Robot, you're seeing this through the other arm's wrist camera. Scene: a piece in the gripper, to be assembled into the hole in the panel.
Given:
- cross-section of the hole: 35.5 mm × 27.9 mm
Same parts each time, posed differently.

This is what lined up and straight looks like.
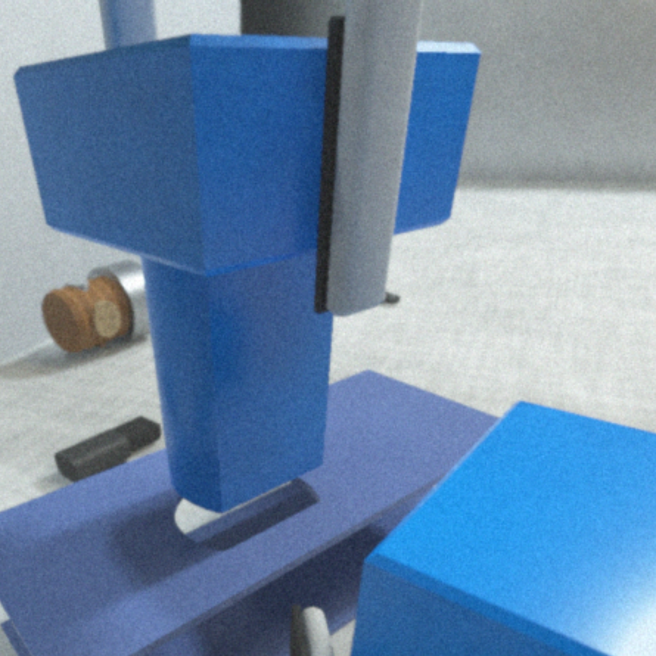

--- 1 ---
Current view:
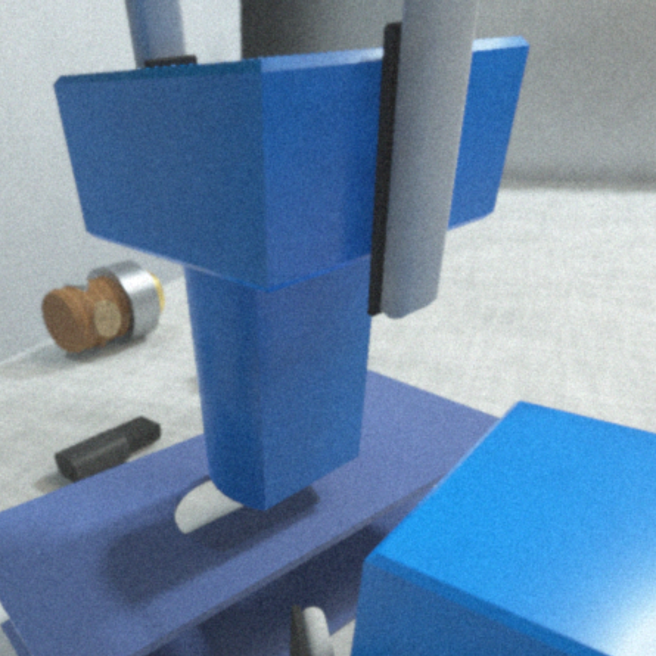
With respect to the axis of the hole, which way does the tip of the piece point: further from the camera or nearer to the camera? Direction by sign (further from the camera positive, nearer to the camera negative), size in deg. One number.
3
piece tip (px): [283, 467]
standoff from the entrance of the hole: 8.9 mm

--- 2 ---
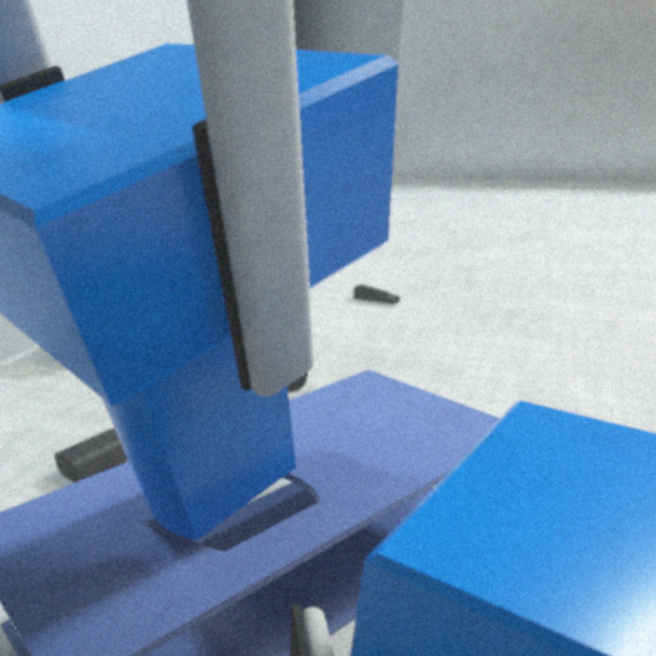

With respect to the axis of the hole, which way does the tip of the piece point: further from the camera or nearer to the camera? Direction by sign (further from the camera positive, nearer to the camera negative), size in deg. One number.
12
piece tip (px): [221, 483]
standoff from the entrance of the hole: 6.6 mm

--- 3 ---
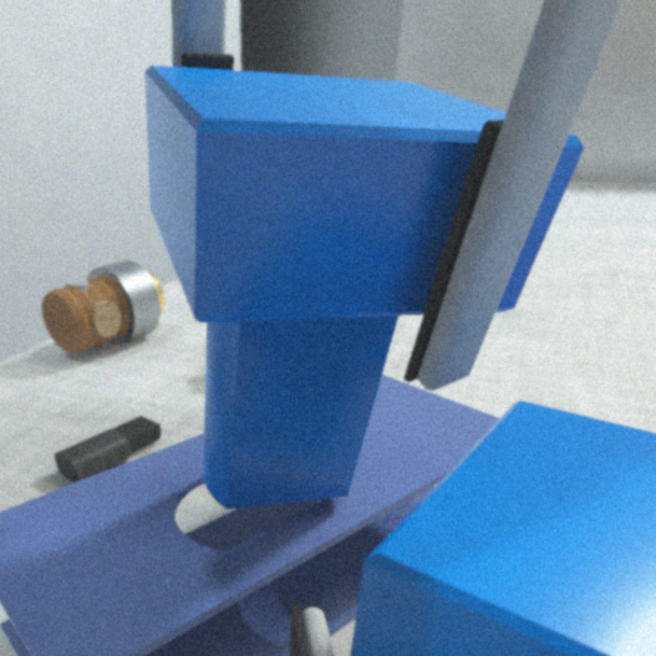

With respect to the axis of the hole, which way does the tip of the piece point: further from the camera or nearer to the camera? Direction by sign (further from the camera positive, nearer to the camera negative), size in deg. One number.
7
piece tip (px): [276, 478]
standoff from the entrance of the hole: 5.0 mm
